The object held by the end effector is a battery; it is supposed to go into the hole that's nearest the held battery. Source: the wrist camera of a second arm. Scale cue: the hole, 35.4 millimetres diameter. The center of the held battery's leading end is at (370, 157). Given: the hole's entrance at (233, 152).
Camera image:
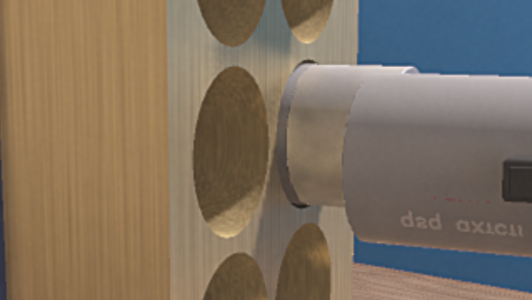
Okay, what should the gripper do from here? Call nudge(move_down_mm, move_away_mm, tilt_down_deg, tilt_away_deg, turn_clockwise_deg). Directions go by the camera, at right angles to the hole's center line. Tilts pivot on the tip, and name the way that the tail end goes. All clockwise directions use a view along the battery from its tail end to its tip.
nudge(0.6, -0.2, 0, 0, 0)
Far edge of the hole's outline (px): (268, 154)
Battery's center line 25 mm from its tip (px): (496, 165)
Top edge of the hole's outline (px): (238, 66)
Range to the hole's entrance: 23.6 cm
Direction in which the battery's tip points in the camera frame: [-0.91, -0.09, 0.41]
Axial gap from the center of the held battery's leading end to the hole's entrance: 3.0 cm
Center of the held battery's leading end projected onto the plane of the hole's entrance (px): (234, 149)
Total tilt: 0°
